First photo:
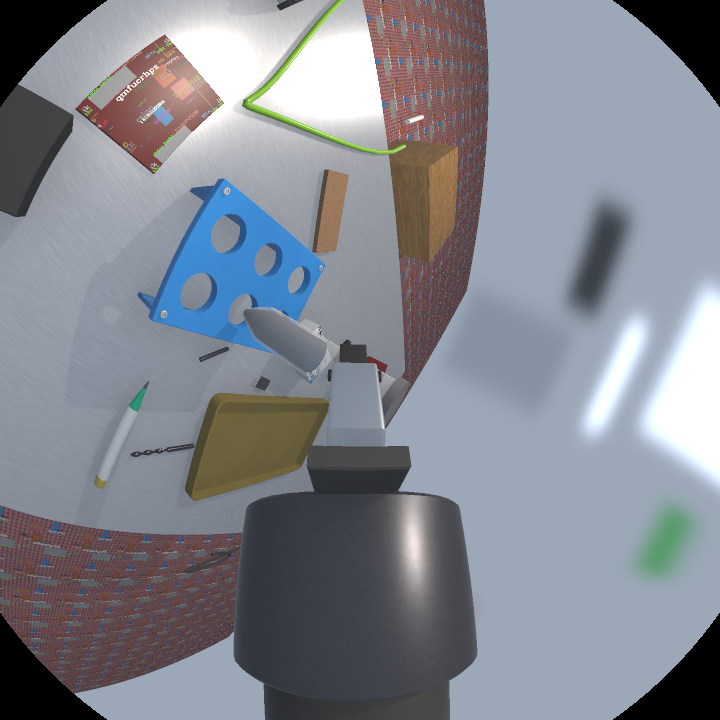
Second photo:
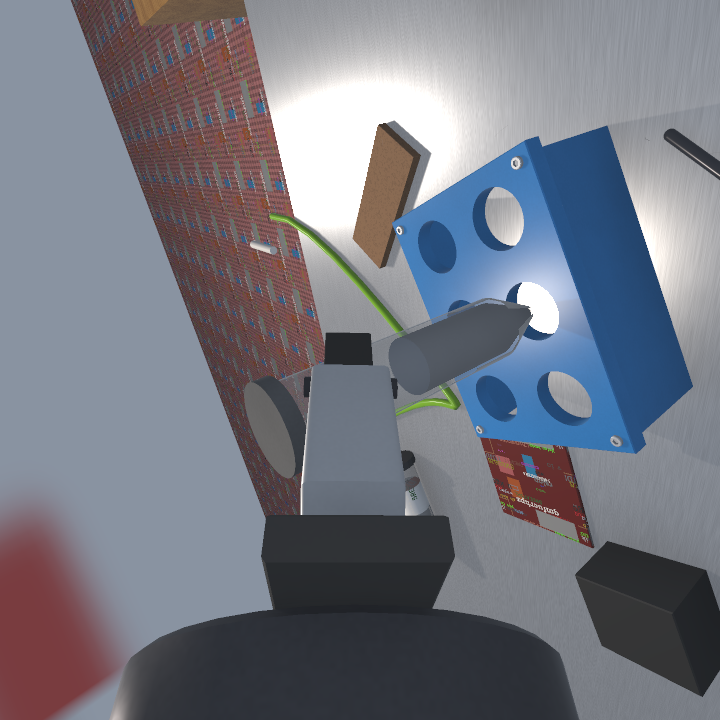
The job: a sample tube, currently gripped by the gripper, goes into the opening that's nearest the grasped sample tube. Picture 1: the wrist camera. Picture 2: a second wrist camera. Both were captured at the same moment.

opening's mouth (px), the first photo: [243, 311]
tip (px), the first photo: [245, 311]
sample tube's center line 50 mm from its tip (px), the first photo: [296, 345]
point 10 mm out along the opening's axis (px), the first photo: [252, 316]
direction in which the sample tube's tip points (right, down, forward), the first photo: [-0.82, -0.48, 0.32]
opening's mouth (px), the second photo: [530, 311]
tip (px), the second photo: [526, 312]
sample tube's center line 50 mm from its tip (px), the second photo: [439, 352]
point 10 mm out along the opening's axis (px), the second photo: [514, 320]
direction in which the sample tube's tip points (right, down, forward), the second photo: [0.79, -0.33, 0.51]
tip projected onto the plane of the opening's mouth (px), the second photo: [529, 311]
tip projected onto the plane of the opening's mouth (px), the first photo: [244, 311]

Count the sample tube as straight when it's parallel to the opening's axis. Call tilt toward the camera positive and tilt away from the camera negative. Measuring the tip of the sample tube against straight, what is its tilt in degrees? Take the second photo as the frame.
-4°

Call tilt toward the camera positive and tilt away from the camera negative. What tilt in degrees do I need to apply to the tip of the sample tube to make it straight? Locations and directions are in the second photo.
+4°

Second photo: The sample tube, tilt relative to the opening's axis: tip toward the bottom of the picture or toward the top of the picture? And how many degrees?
down, 3°

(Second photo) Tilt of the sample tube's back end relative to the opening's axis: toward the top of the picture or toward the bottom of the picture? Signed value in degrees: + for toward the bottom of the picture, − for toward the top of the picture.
-3
